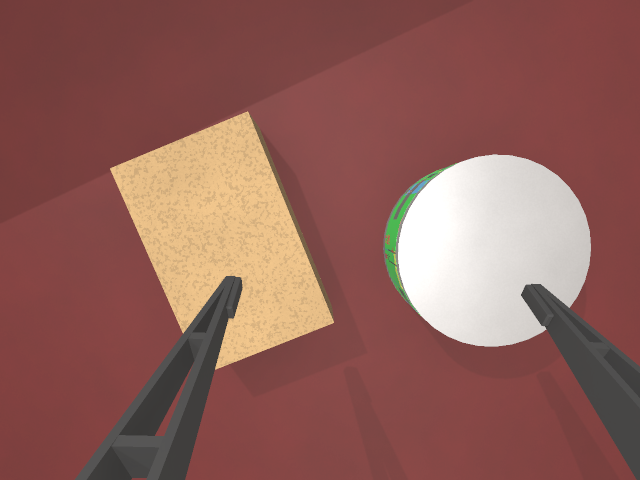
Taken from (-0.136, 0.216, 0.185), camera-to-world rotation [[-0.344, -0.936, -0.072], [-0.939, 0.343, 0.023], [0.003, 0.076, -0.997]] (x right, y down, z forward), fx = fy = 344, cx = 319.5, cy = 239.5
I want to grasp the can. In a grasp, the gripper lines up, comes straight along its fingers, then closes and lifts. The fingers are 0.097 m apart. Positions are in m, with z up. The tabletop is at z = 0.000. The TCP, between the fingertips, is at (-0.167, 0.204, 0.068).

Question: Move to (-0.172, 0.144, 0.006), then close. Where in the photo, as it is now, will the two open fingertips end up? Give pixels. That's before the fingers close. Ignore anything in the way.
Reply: (378, 230) and (563, 234)

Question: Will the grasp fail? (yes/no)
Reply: no

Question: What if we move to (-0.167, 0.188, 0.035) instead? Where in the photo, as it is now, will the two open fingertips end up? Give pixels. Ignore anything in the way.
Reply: (292, 255) and (513, 260)

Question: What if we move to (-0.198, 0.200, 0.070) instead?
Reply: (282, 364) and (561, 371)

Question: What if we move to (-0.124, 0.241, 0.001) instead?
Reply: (175, 208) and (357, 212)

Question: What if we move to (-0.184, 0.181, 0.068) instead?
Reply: (320, 306) and (598, 313)
